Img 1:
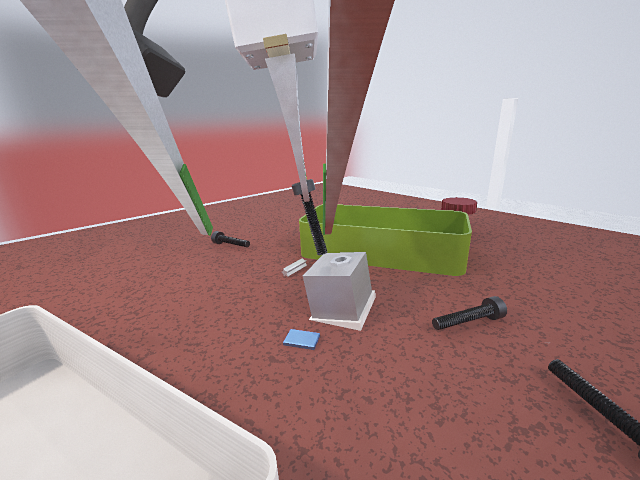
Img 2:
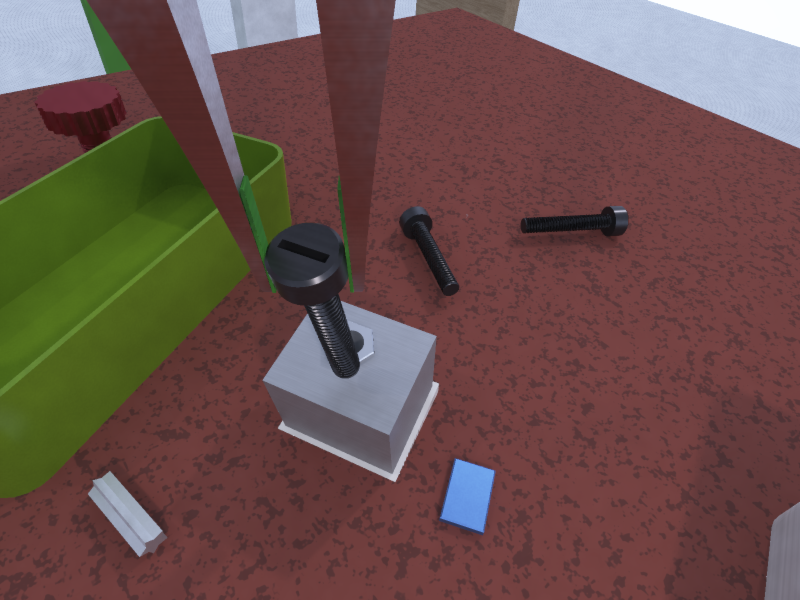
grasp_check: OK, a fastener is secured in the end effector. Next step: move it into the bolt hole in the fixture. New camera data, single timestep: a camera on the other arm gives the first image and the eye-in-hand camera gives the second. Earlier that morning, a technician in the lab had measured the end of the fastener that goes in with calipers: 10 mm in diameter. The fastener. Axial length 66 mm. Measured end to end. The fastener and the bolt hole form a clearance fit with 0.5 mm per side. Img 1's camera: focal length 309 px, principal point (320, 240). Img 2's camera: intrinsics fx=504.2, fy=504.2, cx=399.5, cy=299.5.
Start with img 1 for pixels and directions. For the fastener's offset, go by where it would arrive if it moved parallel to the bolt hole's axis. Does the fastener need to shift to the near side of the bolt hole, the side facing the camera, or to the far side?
far

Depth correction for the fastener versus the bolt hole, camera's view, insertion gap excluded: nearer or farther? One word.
farther

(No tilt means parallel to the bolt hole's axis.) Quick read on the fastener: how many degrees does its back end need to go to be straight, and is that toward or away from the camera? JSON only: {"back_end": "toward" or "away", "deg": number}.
{"back_end": "toward", "deg": 3}

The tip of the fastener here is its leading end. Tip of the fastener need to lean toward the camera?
No

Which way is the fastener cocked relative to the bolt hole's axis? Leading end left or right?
Right

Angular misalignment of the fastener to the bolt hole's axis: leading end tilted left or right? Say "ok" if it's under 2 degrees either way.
Right

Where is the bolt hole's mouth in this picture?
(340, 259)

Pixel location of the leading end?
(322, 253)

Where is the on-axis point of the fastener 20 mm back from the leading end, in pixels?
(316, 232)

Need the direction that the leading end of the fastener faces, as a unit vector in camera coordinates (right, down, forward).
[0.27, 0.93, 0.24]

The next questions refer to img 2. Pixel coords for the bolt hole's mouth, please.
(349, 342)

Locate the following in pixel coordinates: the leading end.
(346, 366)

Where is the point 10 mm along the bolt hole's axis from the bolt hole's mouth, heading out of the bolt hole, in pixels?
(346, 328)

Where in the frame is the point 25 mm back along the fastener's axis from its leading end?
(333, 332)

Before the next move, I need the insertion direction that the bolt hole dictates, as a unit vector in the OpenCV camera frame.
[0.01, 0.59, 0.81]

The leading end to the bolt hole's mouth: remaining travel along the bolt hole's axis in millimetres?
9.1 mm

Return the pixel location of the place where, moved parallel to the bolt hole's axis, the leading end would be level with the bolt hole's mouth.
(348, 378)

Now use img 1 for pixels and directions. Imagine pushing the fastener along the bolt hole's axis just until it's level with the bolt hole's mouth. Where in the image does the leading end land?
(324, 262)

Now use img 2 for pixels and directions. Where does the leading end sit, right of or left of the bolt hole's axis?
Left

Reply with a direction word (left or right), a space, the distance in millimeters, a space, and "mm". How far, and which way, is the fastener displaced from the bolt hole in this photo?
left 2.7 mm
